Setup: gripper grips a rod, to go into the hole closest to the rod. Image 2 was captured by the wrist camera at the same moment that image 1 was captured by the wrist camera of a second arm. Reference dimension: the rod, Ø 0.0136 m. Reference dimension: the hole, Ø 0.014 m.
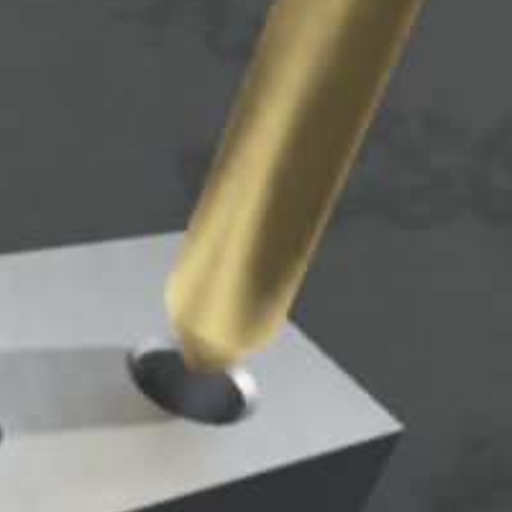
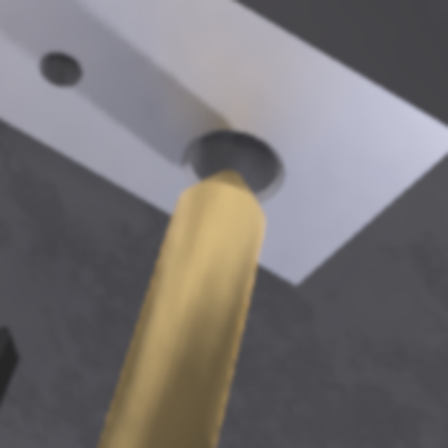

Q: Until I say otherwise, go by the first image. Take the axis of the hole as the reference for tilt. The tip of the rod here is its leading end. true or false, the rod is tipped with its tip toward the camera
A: false
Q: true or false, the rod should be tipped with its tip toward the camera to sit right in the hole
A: true
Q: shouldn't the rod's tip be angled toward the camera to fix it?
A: yes
